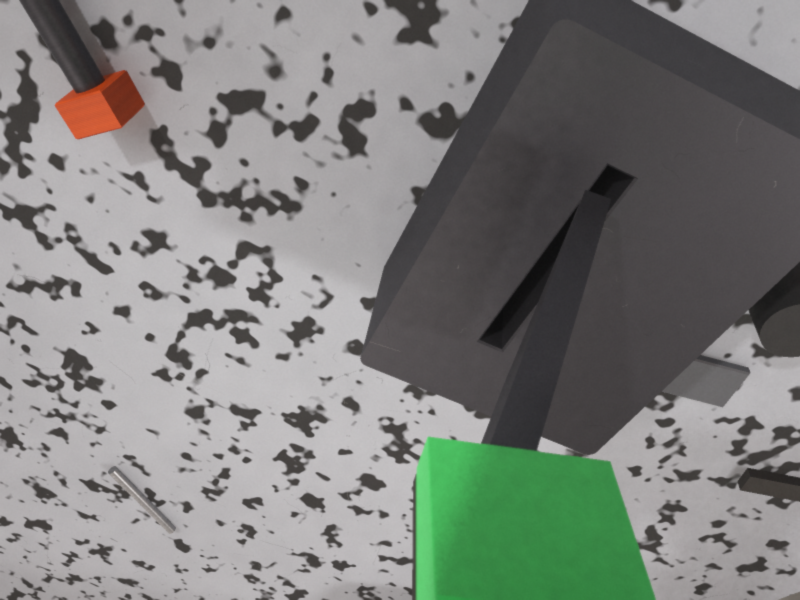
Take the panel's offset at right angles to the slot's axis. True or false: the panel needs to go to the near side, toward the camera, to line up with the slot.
True

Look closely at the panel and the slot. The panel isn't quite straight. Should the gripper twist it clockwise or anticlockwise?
clockwise

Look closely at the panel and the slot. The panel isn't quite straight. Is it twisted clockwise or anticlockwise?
anticlockwise

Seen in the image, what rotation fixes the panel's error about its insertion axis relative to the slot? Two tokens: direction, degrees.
clockwise 13

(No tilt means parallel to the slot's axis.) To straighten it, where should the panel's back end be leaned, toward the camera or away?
It should be leaned away from the camera.

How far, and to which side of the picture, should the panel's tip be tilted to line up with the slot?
12° to the left

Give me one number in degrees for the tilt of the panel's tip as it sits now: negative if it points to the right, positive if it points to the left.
-12°
